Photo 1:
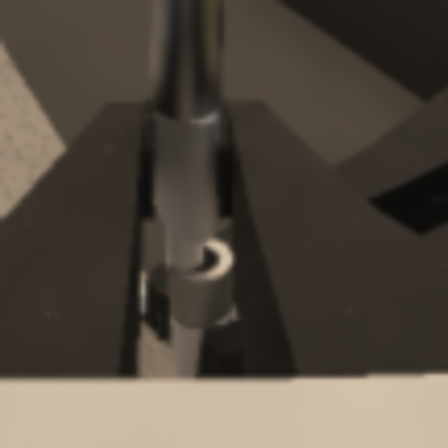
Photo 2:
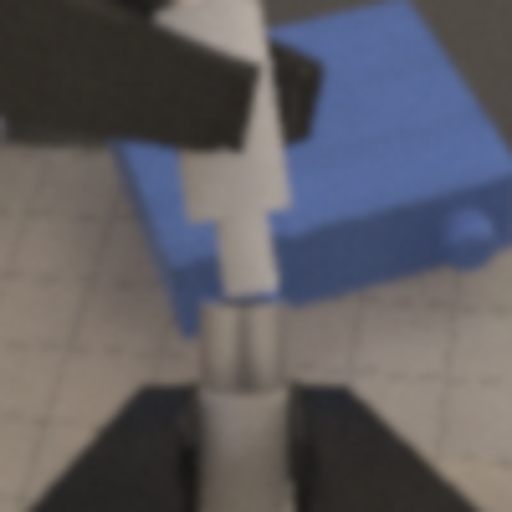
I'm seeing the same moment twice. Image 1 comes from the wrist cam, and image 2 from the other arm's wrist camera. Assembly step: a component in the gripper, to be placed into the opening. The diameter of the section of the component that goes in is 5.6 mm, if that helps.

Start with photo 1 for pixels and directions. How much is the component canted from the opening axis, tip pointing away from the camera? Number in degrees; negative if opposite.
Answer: +9

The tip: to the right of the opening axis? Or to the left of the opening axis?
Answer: Left

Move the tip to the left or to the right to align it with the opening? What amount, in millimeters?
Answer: Right, 2.1 mm

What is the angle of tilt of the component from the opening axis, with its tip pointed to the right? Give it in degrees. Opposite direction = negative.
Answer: -3

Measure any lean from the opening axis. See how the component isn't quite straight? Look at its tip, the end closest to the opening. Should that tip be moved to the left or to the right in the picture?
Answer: Right
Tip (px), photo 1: [184, 256]
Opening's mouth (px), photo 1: [199, 259]
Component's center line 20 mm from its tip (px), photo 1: [185, 161]
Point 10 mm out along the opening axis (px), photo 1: [196, 206]
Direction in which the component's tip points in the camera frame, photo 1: [0.00, 0.75, 0.66]
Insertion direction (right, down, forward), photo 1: [0.06, 0.84, 0.54]
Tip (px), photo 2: [252, 292]
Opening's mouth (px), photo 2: [243, 301]
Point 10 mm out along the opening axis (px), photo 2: [243, 208]
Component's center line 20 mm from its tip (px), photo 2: [223, 110]
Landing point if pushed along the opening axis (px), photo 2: [252, 299]
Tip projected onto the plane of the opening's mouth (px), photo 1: [184, 260]

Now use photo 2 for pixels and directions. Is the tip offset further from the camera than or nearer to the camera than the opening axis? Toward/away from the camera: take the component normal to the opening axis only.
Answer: Further
